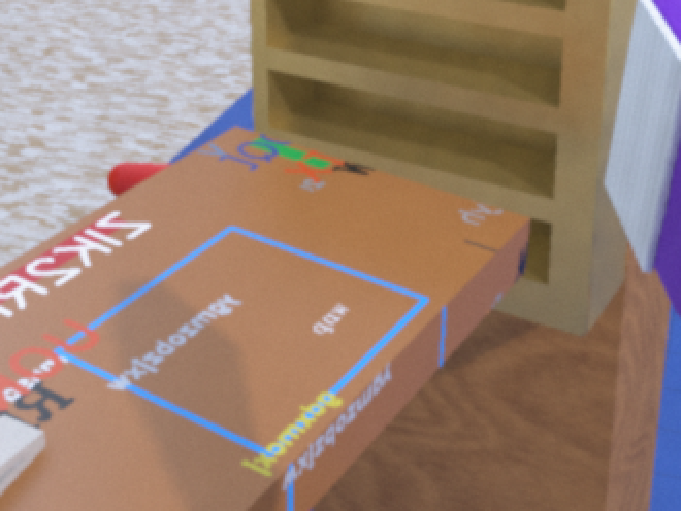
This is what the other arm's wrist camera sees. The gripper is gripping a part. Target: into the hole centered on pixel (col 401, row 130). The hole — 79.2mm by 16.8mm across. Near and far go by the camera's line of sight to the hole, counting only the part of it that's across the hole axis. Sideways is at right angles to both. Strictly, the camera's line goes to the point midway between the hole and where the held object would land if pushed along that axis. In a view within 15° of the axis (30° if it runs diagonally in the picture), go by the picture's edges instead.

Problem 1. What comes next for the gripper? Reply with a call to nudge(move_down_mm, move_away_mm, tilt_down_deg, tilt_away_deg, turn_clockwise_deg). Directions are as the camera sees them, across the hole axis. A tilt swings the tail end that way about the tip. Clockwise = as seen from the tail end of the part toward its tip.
nudge(-7.2, 3.5, 0, -1, -2)

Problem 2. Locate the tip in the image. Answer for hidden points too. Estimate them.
(373, 192)

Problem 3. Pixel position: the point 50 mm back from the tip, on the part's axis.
(240, 297)

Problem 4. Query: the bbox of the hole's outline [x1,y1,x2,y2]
[267, 68, 557, 199]

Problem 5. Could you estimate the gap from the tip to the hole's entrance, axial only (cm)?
2.79 cm

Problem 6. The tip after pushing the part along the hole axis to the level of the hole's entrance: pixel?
(429, 146)

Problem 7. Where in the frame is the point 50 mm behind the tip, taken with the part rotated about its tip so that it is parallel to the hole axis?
(244, 296)
